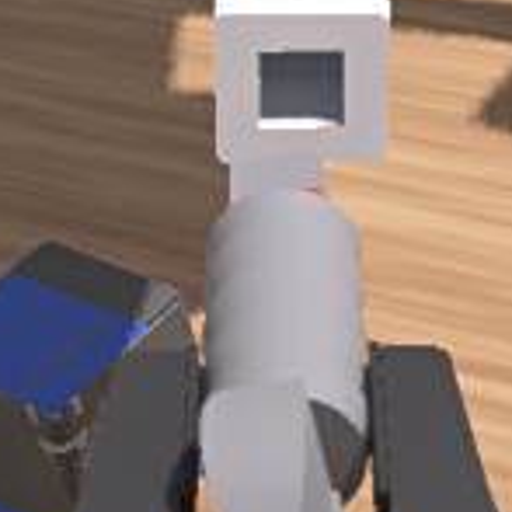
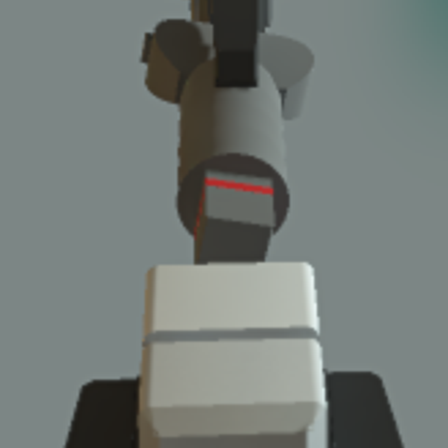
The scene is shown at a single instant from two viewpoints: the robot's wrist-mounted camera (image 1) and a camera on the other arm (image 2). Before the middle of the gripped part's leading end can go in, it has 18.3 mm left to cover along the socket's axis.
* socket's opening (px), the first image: (302, 89)
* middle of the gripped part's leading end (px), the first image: (283, 190)
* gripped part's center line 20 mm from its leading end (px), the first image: (284, 328)
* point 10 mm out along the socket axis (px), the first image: (303, 144)
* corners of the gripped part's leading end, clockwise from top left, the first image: (230, 161), (317, 145), (334, 218), (249, 234)
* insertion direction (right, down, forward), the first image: [-0.07, -0.45, 0.89]
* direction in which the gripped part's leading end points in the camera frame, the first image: [-0.07, -0.45, 0.89]
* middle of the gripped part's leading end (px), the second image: (234, 249)
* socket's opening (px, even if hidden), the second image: (231, 332)
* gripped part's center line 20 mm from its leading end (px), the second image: (231, 159)
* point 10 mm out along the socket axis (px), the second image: (230, 277)
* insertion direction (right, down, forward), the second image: [0.08, 0.46, -0.89]
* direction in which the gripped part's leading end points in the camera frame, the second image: [0.08, 0.46, -0.89]
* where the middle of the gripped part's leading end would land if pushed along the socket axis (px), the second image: (236, 348)
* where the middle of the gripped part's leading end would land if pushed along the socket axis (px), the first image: (282, 84)
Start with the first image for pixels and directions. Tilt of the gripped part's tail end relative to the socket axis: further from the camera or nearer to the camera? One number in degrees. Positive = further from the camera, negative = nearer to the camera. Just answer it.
0
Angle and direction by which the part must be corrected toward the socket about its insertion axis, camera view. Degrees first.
12° clockwise
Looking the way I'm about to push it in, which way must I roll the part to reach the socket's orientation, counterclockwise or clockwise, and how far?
Clockwise, 12°.
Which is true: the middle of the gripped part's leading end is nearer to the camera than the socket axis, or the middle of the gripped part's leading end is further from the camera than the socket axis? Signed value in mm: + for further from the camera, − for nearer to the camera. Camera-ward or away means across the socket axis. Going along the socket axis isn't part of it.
-0.5
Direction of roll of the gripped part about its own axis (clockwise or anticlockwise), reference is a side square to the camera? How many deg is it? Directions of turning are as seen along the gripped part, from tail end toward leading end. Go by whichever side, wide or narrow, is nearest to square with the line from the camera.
12° anticlockwise
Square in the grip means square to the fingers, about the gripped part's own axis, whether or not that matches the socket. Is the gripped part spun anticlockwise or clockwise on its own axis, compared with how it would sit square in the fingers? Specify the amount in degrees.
12° anticlockwise
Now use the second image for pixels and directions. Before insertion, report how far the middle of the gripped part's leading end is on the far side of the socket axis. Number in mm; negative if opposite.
1.8
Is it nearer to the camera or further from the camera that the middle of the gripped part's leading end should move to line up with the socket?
nearer
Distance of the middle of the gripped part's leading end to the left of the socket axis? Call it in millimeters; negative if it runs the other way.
-0.5
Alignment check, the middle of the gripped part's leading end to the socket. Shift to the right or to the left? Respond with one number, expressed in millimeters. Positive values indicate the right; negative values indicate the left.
-0.5
